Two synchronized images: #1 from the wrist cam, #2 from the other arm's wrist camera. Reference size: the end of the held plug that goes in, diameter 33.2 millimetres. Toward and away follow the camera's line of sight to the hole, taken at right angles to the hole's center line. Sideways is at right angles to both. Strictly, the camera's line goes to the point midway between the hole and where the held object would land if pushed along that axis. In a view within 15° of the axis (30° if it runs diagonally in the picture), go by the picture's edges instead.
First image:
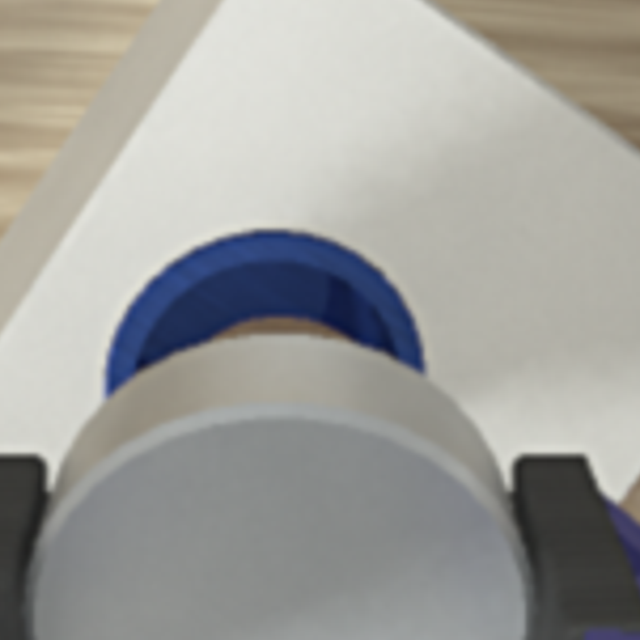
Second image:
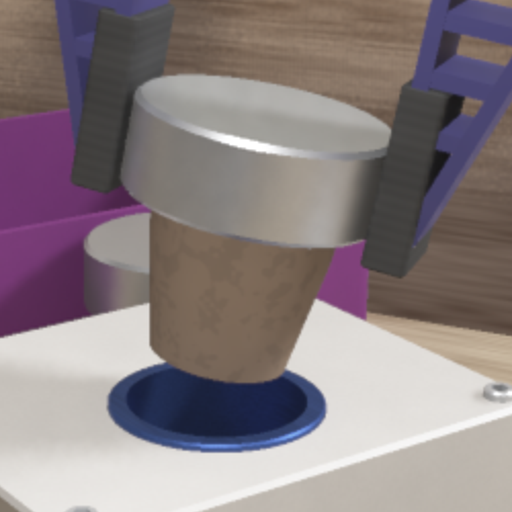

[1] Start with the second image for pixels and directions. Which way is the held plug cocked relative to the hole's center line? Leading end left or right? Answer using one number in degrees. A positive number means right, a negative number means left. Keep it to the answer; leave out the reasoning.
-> -10
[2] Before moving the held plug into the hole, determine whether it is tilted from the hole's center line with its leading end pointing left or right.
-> left
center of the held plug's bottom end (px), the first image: [279, 417]
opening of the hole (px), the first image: [267, 390]
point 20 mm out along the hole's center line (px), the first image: [296, 454]
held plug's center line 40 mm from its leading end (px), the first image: [279, 602]
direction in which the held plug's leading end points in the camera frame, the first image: [0.00, -0.28, 0.96]
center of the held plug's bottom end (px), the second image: [217, 353]
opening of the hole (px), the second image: [216, 398]
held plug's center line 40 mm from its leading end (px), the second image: [260, 144]
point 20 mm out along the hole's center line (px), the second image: [218, 297]
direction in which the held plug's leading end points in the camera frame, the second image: [-0.16, 0.92, 0.35]
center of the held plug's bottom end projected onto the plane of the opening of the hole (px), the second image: [216, 399]
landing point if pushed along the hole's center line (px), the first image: [267, 389]
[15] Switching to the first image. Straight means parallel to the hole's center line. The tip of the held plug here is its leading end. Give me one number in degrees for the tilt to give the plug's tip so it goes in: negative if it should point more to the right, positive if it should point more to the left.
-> +10°
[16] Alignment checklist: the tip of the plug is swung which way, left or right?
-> right
